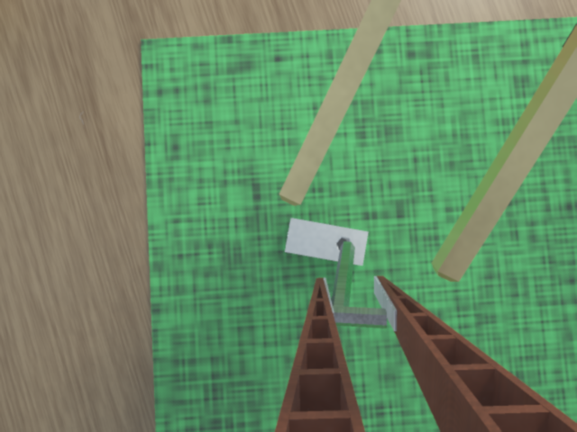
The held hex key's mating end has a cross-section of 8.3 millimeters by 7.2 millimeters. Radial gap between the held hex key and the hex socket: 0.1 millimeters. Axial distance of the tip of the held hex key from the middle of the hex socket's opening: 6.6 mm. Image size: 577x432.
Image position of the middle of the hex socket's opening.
[343, 244]
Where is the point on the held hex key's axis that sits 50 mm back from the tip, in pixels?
[339, 304]
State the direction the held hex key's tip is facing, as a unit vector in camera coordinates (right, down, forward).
[0.20, -0.45, 0.87]
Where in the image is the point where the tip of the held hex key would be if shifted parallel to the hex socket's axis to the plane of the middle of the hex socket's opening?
[345, 246]
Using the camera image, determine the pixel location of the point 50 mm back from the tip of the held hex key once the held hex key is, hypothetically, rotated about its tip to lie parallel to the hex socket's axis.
[366, 248]
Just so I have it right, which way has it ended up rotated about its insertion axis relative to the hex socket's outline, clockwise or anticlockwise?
Anticlockwise
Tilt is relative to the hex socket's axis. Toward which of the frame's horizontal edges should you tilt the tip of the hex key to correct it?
Toward the bottom edge
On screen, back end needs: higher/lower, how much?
Higher, 30.3°
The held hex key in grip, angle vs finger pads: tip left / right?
Right
